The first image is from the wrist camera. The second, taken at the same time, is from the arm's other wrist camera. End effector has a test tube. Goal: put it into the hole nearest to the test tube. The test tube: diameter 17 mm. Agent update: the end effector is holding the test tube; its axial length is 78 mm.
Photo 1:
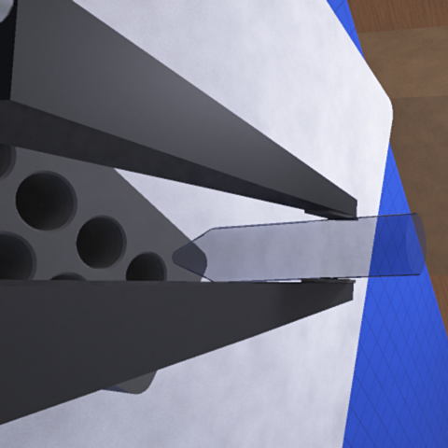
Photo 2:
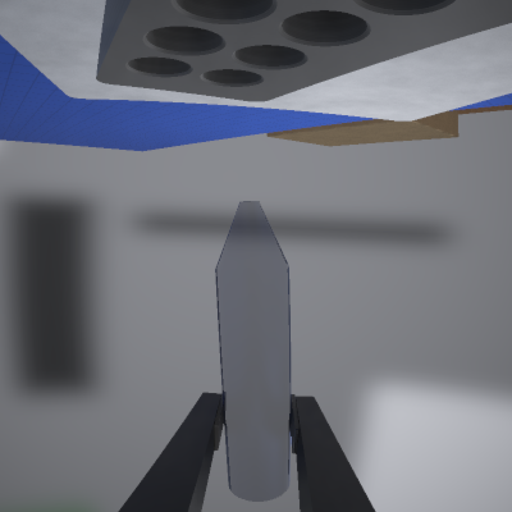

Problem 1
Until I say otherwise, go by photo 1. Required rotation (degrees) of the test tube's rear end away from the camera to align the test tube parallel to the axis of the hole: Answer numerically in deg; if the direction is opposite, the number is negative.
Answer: 0

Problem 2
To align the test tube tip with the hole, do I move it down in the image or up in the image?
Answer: up

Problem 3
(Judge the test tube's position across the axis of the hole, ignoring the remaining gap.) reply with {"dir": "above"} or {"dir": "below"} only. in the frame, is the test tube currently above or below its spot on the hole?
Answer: {"dir": "below"}

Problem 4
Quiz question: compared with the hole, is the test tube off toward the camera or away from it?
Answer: Toward it

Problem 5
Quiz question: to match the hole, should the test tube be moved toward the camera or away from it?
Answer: Away from it

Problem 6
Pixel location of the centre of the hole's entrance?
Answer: (102, 243)

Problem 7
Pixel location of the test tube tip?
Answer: (177, 257)

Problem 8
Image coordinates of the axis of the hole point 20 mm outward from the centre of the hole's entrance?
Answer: (150, 245)

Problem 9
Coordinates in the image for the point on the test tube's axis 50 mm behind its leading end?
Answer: (322, 249)

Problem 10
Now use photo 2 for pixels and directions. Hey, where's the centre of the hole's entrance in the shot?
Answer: (269, 58)

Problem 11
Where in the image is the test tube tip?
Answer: (249, 201)

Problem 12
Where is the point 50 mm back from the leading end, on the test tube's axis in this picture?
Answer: (257, 400)

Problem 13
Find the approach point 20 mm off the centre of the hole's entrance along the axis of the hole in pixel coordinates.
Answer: (267, 137)

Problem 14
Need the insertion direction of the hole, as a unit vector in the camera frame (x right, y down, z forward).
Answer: [0.04, -1.00, 0.03]

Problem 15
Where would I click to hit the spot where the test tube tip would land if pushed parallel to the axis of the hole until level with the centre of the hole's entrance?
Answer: (254, 51)

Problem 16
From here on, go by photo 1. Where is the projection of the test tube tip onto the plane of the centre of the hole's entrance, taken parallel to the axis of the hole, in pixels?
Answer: (88, 253)

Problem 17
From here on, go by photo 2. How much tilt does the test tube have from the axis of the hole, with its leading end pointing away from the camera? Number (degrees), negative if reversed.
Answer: 0
